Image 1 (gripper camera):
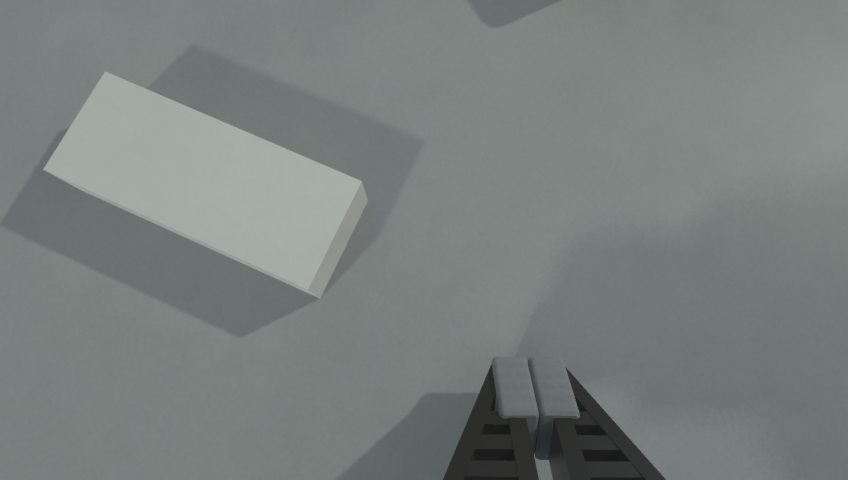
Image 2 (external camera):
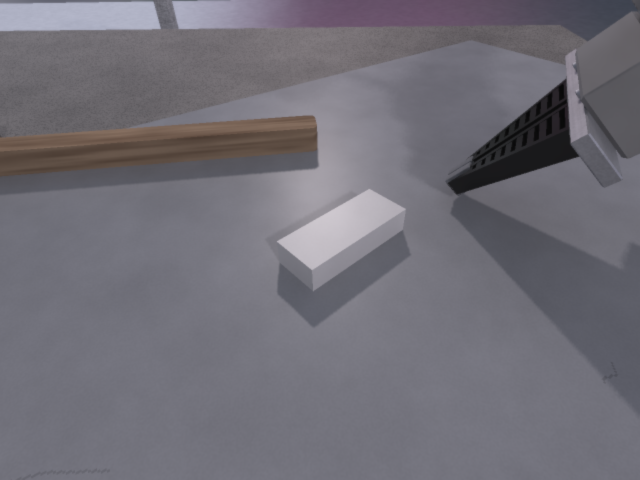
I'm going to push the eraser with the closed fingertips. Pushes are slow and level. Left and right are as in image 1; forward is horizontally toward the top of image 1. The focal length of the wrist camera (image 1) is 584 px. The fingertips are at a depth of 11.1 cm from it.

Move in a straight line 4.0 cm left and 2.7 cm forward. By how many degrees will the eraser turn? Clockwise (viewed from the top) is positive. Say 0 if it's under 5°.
0
